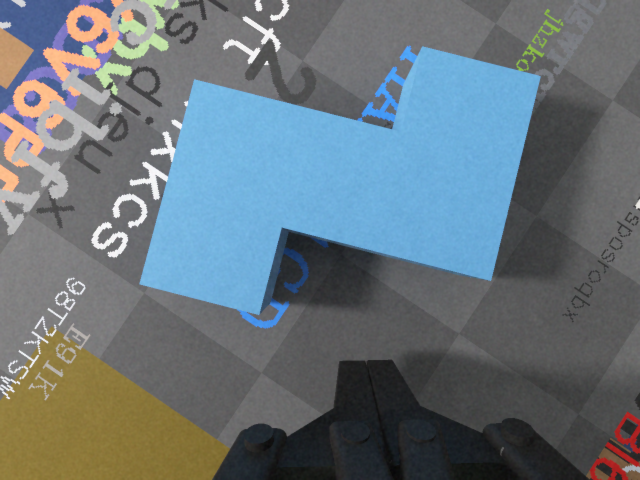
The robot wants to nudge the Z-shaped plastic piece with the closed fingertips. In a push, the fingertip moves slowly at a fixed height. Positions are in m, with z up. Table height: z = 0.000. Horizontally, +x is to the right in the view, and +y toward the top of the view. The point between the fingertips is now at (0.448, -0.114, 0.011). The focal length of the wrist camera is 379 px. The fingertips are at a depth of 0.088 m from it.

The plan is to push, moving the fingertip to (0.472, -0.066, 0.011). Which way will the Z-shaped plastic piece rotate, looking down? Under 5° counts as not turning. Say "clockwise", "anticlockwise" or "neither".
anticlockwise

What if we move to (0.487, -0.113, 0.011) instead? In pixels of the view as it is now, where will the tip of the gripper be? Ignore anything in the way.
(533, 386)

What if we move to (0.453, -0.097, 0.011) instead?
(385, 318)

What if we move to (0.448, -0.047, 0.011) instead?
(365, 107)

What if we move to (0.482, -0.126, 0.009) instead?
(508, 441)
